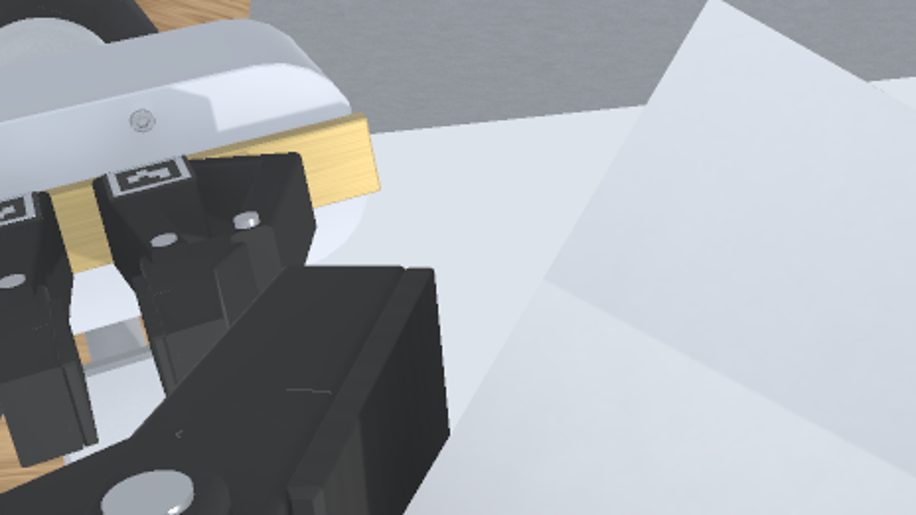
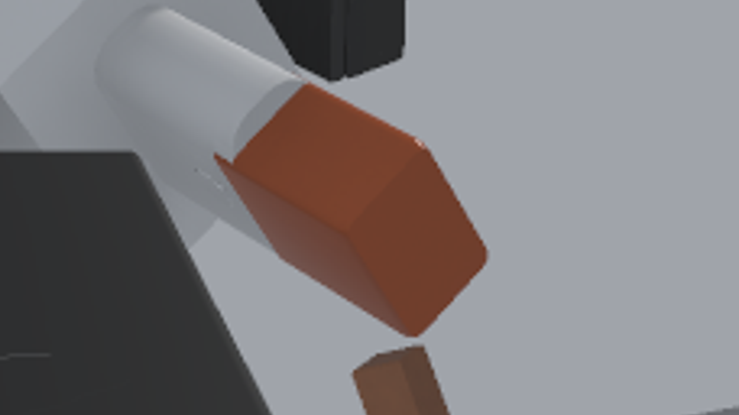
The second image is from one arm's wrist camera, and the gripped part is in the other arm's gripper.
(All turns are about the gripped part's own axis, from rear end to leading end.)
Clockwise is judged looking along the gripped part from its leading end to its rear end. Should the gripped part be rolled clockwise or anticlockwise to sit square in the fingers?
clockwise

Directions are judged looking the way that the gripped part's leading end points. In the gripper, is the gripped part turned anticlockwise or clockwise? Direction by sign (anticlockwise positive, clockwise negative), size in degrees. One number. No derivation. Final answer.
-31

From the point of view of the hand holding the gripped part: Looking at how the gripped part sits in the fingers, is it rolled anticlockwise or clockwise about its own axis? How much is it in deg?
clockwise, 31°
